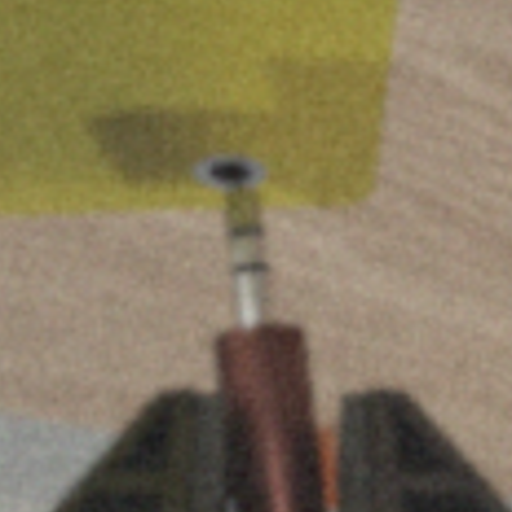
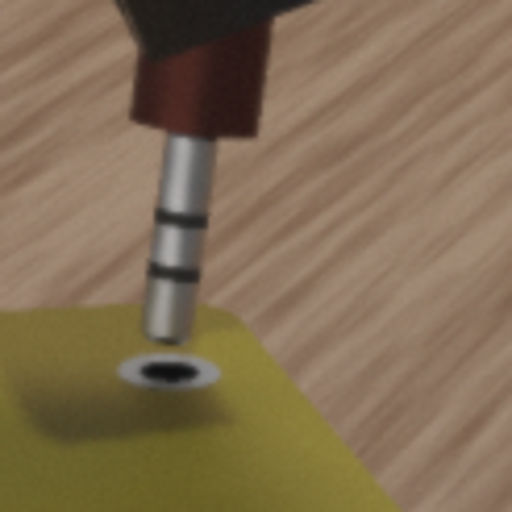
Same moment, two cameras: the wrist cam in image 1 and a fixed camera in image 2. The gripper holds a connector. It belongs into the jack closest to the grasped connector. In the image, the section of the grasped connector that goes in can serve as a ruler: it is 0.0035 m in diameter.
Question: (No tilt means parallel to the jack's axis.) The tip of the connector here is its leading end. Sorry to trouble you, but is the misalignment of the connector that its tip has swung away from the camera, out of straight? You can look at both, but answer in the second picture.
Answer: No
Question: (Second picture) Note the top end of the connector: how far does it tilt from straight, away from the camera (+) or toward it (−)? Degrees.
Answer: 9°
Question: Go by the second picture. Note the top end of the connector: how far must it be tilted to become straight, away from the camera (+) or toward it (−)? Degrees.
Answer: -9°
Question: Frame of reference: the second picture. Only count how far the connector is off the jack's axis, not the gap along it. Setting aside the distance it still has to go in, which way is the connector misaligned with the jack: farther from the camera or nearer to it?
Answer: Farther
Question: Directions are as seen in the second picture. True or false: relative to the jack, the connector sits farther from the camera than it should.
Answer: True
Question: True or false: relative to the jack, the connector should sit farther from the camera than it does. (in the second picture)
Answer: False
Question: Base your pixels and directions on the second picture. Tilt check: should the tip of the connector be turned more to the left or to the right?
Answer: right
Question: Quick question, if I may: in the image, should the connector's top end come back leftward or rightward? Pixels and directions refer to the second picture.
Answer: It should come back 6° leftward.
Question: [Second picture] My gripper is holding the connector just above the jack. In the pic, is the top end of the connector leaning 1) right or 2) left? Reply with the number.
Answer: 1
